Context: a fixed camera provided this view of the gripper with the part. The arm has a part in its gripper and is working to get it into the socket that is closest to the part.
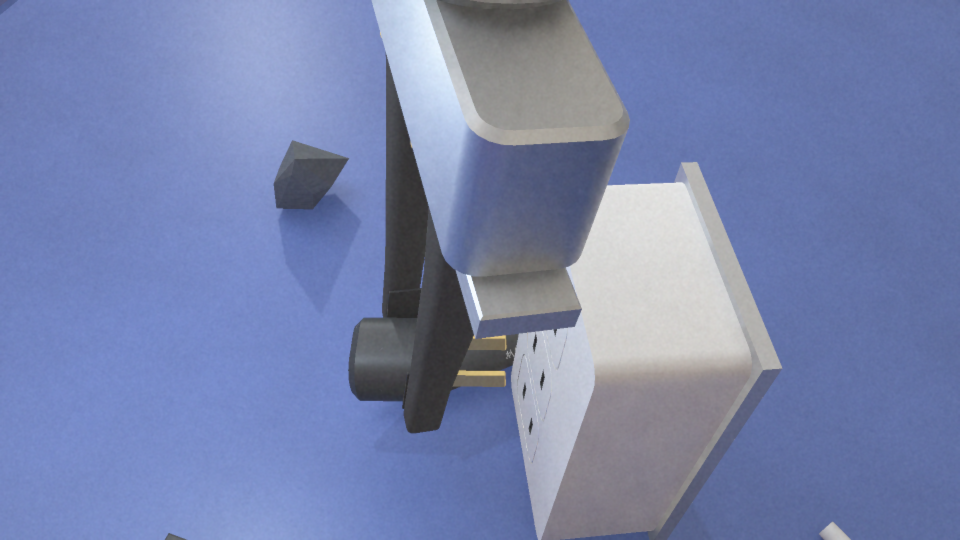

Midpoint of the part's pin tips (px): (505, 360)
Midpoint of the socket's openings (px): (538, 361)
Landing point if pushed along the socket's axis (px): (535, 358)
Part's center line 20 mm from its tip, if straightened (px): (438, 365)
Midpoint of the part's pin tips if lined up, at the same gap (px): (508, 363)
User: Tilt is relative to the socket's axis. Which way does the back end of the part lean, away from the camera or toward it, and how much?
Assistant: Away from the camera, 10 degrees.
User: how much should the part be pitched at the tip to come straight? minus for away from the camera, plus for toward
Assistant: -10°
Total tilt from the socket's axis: 11°
